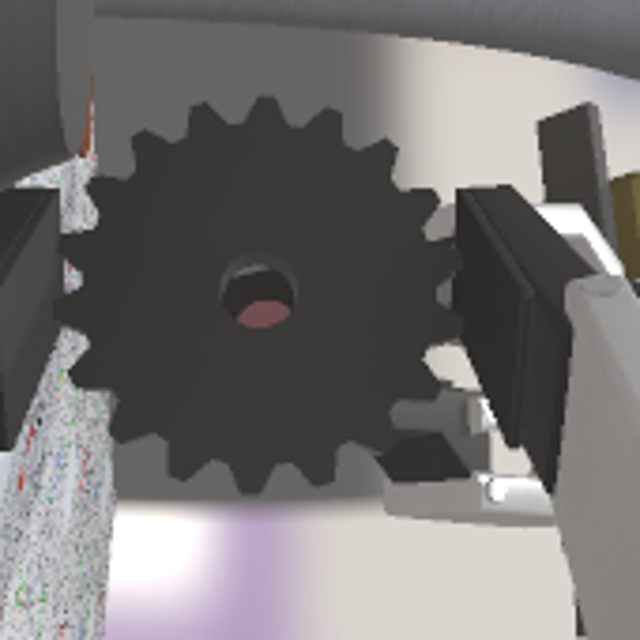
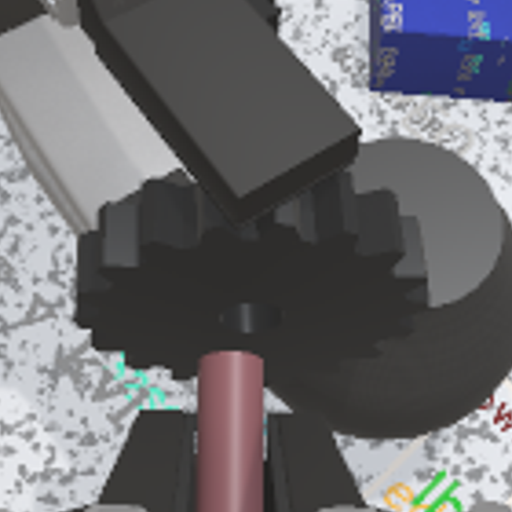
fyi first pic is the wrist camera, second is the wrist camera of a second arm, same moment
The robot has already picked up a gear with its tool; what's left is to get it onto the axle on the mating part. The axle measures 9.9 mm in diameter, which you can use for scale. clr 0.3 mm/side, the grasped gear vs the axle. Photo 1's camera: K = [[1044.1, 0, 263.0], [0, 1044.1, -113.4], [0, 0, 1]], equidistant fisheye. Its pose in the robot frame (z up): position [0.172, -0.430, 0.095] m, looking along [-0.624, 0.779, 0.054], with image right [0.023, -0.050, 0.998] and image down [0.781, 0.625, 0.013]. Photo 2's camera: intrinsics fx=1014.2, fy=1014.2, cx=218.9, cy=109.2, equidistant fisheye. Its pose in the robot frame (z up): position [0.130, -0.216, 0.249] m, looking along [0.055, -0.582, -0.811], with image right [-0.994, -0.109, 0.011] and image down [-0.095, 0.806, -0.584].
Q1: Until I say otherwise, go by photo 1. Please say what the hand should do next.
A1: Tilt the gear's tail end 4.6° to the right and 2.4° toward the top of the picture, pivoting on its leading end. Shift the gear 2.1 mm to the right and 3.3 mm toward the bottom of the picture. Then slide it straight on.
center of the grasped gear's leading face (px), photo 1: [258, 300]
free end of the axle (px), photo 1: [267, 331]
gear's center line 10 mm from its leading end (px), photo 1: [258, 290]
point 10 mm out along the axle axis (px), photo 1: [274, 321]
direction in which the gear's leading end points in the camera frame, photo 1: [-0.01, 0.51, 0.86]
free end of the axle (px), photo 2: [231, 362]
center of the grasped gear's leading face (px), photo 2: [252, 317]
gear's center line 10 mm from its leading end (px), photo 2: [249, 262]
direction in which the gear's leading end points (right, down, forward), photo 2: [0.03, 0.79, -0.62]
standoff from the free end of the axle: 8.3 mm
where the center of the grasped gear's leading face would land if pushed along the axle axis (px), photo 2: [252, 367]
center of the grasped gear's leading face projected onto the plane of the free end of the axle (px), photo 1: [253, 310]
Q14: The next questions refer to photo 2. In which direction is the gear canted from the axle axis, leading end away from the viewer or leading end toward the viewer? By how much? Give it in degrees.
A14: toward, 4.6°
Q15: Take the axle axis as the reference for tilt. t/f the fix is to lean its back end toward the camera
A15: true
